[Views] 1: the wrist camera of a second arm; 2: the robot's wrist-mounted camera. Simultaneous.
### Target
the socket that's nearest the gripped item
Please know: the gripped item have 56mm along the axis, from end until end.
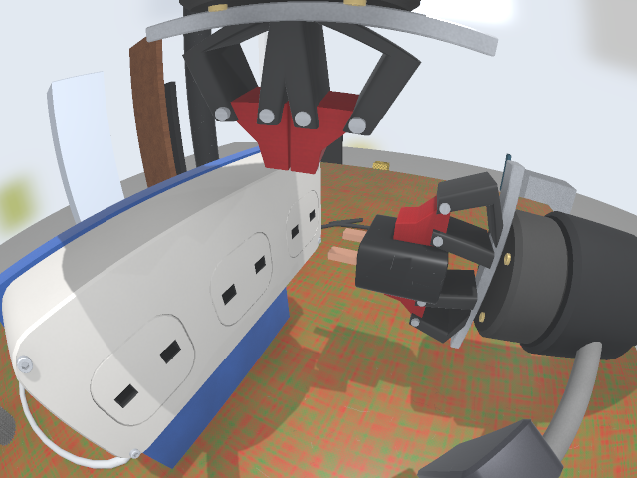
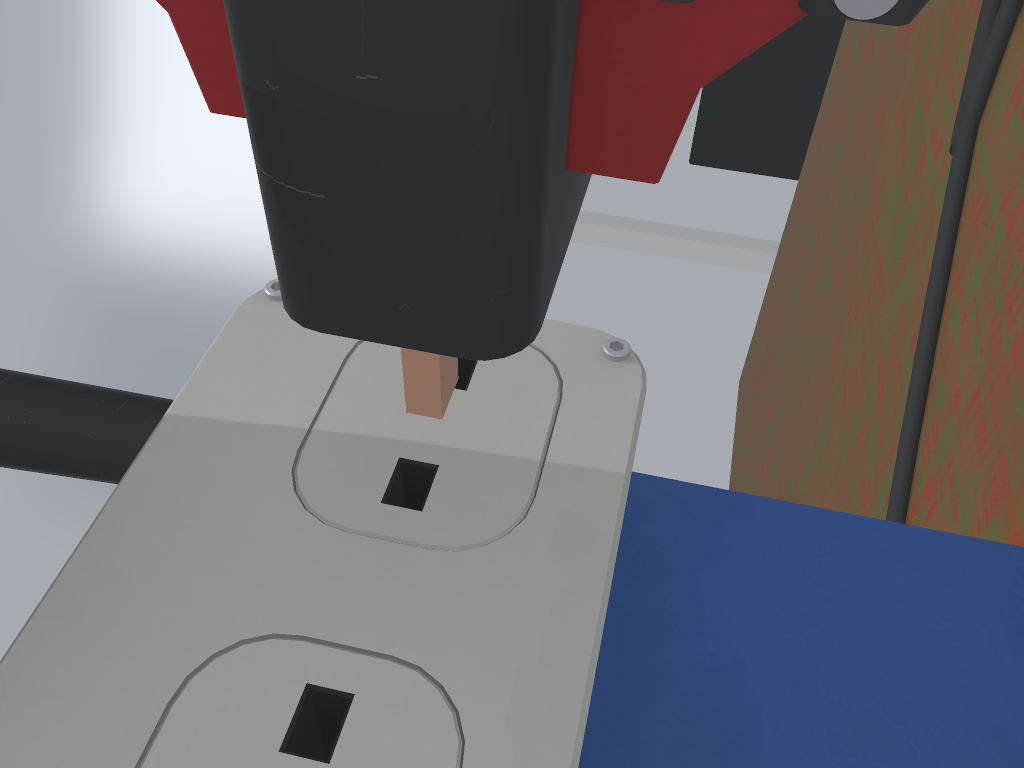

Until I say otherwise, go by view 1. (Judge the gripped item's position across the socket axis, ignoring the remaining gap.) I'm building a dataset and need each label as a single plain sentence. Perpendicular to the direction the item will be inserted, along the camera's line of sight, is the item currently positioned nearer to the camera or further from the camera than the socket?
It is positioned nearer to the camera.
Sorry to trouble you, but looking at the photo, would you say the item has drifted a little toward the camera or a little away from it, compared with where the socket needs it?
toward
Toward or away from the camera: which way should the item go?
Away from the camera
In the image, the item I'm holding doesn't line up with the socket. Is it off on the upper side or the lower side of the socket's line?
lower
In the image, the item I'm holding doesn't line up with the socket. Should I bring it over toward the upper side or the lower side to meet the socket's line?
upper
